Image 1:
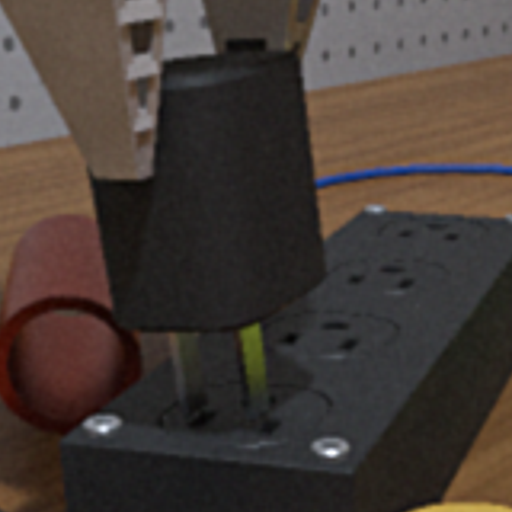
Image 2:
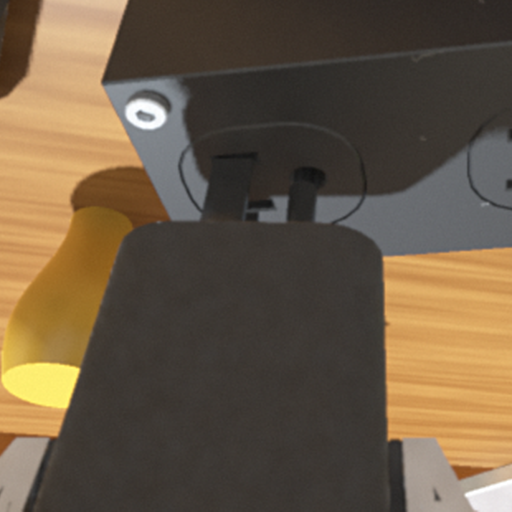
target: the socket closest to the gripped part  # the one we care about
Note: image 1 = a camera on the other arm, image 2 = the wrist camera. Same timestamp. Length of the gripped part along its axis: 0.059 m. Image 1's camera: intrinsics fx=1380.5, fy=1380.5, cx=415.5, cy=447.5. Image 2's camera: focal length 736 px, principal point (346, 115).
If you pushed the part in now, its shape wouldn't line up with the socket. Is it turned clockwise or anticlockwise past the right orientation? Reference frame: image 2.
It's turned clockwise past it.
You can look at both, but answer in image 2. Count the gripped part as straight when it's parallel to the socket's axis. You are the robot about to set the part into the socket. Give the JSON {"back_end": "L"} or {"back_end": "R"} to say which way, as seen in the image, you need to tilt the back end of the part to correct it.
{"back_end": "R"}
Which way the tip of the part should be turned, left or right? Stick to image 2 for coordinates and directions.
It should be turned to the left.
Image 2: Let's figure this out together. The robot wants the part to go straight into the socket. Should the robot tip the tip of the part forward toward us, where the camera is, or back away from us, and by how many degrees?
Forward toward us, 6 degrees.
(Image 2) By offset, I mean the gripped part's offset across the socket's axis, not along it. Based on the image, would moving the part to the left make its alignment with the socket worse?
Yes
